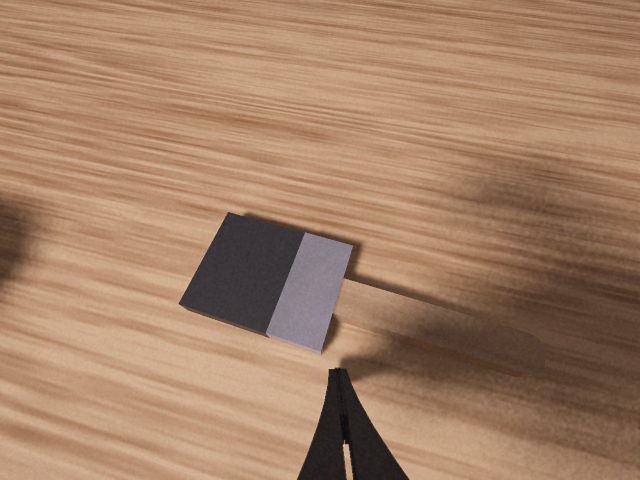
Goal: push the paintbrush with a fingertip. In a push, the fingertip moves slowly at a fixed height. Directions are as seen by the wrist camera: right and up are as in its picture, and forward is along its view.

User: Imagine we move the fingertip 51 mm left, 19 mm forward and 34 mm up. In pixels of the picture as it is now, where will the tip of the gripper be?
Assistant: [232, 292]

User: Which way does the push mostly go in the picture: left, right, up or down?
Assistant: left

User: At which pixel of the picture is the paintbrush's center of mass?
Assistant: [324, 294]

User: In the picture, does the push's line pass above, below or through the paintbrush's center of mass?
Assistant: Below it

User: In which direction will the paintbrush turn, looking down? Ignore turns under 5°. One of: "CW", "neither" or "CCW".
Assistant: CW
